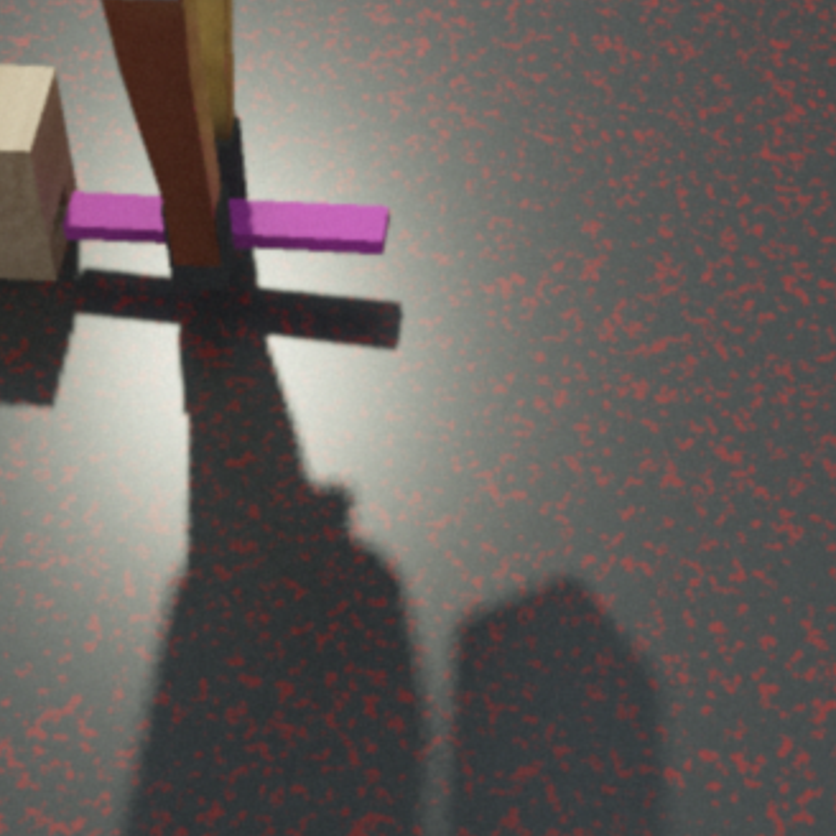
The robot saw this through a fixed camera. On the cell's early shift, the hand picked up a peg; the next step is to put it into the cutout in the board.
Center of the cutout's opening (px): (61, 213)
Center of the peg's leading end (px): (70, 215)
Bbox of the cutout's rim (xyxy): [54, 186, 68, 241]
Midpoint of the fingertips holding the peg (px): (210, 240)
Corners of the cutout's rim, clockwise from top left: (64, 186), (68, 204), (57, 241), (54, 223)
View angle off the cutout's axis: 76.4 degrees
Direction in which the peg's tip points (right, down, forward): [-0.99, -0.06, 0.11]
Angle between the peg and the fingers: 87.4 degrees
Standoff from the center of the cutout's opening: 3 mm
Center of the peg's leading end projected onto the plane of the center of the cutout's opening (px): (57, 214)
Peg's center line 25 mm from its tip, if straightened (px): (178, 220)
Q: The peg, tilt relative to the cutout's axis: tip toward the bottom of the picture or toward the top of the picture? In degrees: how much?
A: 0.0 degrees
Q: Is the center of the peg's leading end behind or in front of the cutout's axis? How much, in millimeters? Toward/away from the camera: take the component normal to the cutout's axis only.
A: Unclear from this view: probably between 7 mm in front and 4 mm behind. A closer look or another angle would help.
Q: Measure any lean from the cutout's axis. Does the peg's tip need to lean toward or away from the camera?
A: It needs to lean toward the camera.
